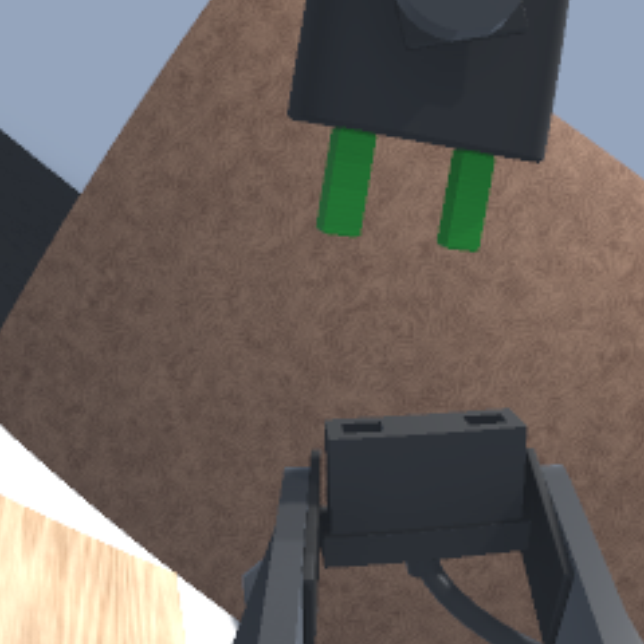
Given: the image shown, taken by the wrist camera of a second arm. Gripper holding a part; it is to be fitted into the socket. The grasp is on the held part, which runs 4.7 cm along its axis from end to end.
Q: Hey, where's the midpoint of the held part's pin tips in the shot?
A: (399, 241)
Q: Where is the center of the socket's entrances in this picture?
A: (424, 423)
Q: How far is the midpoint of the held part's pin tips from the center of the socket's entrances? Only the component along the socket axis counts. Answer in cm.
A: 3.22 cm
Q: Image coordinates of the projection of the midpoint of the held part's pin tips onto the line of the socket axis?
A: (425, 240)
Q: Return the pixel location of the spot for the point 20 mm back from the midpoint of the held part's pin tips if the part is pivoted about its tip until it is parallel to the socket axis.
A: (397, 120)
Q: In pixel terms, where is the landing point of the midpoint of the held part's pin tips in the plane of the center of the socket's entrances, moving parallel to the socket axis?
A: (400, 425)
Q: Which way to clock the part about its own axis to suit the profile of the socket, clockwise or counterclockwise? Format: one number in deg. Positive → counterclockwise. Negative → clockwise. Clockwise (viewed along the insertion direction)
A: -14
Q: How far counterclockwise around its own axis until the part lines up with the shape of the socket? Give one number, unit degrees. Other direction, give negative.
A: -14
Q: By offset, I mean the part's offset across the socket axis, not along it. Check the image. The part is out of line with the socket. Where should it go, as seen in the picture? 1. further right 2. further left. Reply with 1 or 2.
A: 1
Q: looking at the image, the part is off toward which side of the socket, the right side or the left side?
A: the left side
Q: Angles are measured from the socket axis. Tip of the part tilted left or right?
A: Left
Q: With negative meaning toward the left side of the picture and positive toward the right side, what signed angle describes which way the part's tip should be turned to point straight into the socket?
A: +11°
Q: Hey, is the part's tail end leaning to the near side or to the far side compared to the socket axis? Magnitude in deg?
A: 0 degrees
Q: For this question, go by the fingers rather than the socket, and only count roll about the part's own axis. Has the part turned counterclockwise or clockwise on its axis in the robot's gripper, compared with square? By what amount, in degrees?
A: Counterclockwise, 16 degrees
